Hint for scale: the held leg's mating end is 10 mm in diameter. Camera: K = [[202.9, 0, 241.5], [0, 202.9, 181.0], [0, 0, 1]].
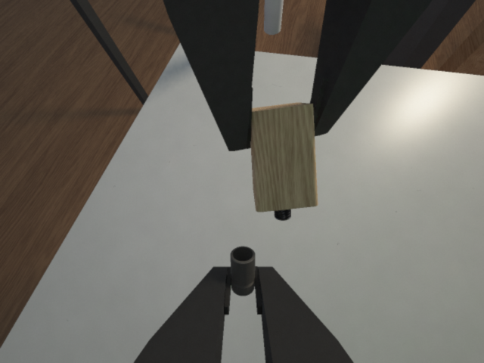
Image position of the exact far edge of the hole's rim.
(243, 247)

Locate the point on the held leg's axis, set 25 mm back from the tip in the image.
(280, 176)

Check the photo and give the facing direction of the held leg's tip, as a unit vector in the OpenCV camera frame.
[0.12, 0.92, 0.38]

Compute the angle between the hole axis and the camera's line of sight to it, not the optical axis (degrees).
49

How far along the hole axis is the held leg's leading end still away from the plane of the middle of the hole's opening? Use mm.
11.6 mm

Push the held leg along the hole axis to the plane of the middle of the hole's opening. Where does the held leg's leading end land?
(281, 233)

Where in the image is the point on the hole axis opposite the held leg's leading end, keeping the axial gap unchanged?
(242, 235)

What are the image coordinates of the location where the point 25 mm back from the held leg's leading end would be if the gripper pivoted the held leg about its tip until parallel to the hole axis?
(285, 175)

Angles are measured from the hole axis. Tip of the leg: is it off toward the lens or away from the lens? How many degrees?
Away from the lens, 2°

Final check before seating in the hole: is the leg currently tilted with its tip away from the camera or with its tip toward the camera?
It is tilted with its tip 2° away from the camera.

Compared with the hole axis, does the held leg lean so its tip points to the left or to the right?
right

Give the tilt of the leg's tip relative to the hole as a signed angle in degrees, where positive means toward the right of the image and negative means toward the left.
+6°

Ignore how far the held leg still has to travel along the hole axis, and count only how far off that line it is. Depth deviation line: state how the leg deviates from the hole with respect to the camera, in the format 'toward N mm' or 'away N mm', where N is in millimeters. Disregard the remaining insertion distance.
away 20.7 mm
